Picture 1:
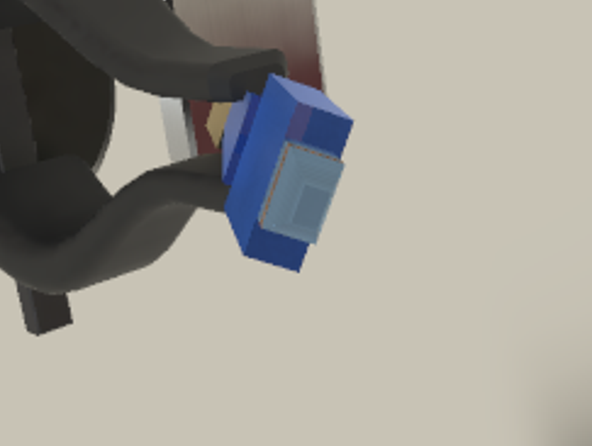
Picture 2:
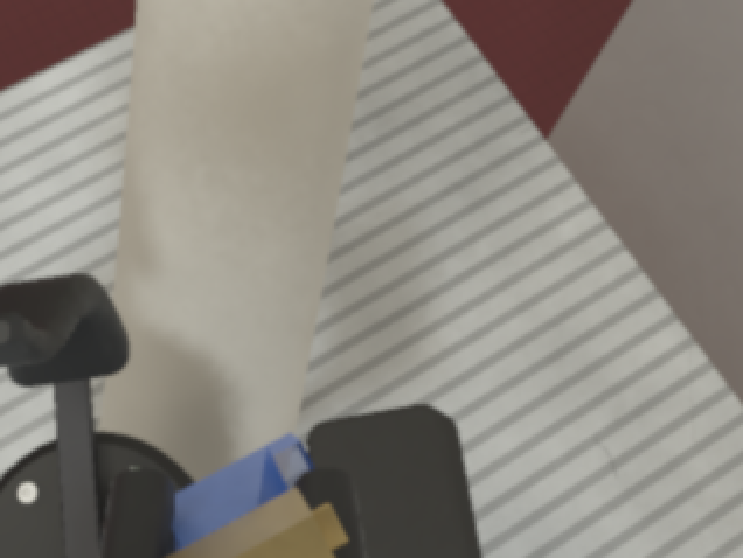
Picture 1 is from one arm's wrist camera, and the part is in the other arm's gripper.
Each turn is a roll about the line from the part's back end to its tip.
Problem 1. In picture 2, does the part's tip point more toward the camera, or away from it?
Away
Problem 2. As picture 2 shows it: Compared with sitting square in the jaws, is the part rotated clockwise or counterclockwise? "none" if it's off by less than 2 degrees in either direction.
Counterclockwise
